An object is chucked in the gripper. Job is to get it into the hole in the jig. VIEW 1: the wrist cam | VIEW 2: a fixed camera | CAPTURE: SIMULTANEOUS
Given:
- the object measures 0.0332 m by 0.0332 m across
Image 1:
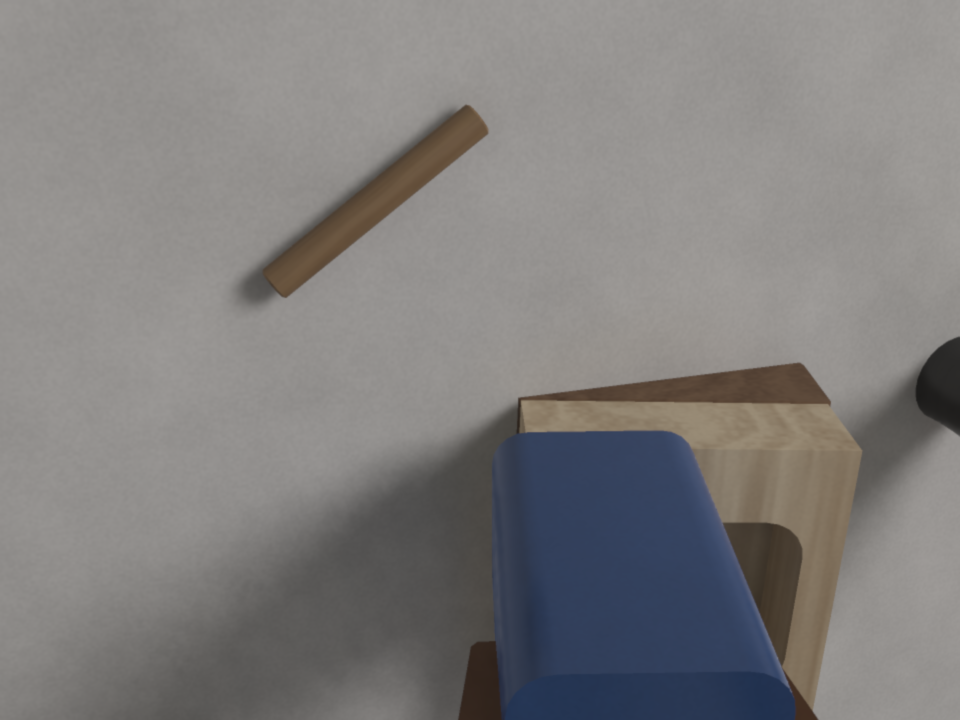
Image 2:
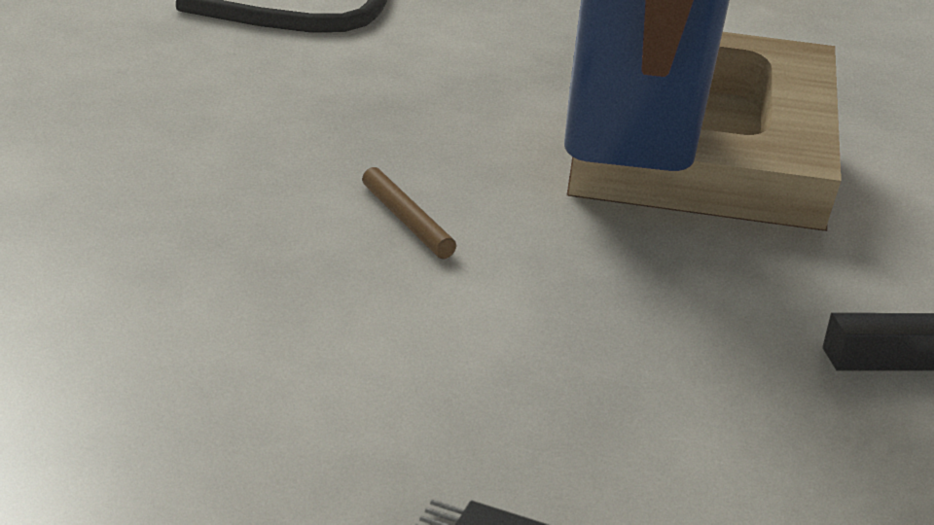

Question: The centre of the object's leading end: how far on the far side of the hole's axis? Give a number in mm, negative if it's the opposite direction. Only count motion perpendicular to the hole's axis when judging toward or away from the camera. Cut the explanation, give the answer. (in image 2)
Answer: -20
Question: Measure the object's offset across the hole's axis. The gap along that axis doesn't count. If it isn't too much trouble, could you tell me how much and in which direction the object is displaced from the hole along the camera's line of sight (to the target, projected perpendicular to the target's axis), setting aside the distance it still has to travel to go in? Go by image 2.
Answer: 20 mm toward the camera
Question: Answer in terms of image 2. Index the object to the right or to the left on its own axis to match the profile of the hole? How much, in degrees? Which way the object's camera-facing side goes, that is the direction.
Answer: 2° left
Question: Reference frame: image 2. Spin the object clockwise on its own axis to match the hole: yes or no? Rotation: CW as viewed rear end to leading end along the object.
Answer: Yes
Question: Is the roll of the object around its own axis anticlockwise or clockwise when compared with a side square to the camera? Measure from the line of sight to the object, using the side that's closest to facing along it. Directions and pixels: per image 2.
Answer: Anticlockwise
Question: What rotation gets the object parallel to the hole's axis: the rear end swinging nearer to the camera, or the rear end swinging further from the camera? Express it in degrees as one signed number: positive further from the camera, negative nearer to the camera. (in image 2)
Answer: 1
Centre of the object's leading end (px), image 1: (590, 519)
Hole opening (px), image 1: (692, 609)
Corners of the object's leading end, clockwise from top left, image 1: (491, 432), (697, 429), (683, 599), (492, 602)
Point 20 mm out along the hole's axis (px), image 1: (719, 687)
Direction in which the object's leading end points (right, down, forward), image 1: [-0.02, -0.40, 0.92]
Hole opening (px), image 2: (704, 85)
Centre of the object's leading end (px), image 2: (630, 122)
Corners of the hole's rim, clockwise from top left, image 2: (642, 36), (772, 53), (771, 138), (633, 120)
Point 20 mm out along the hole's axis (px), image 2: (717, 25)
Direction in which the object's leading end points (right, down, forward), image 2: [-0.04, 0.68, 0.73]
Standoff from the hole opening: 0 mm
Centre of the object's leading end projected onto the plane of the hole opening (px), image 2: (630, 123)
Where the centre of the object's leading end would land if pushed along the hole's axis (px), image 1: (590, 518)
